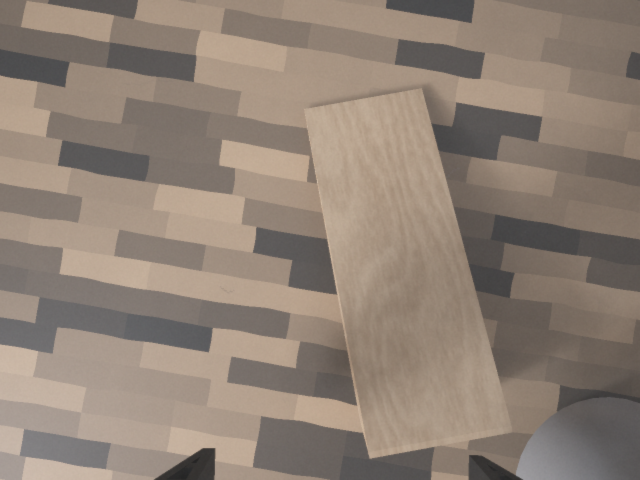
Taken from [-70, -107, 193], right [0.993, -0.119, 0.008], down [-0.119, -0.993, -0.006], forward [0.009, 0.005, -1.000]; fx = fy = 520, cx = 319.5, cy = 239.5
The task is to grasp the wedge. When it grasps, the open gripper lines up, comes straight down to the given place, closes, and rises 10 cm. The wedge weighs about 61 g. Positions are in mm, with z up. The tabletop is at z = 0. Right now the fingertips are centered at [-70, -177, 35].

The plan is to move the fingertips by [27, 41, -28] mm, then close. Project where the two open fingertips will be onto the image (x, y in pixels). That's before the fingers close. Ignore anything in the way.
[292, 312] and [507, 318]

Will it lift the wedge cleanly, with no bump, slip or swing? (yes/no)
yes
